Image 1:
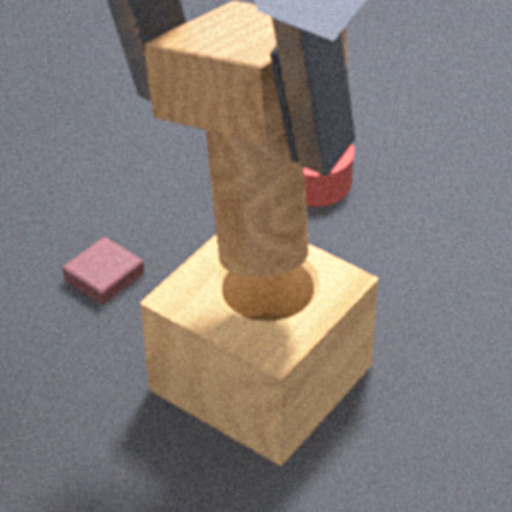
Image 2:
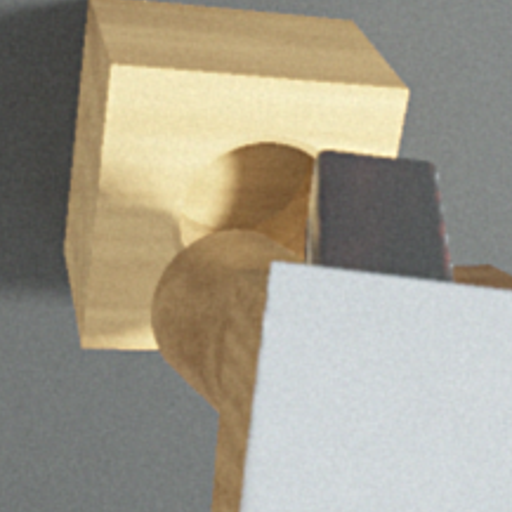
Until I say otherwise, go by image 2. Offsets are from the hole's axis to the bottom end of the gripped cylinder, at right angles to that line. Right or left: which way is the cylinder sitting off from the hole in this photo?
left
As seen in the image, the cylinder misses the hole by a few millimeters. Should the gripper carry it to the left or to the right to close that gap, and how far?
To the right, 10 mm
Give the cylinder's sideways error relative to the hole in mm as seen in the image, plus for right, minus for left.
-10 mm
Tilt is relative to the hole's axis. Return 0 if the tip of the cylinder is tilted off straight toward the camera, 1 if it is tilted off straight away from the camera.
1
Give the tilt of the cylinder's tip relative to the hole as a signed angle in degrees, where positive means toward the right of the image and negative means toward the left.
-14°
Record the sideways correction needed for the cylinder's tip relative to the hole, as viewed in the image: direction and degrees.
Right, 14°
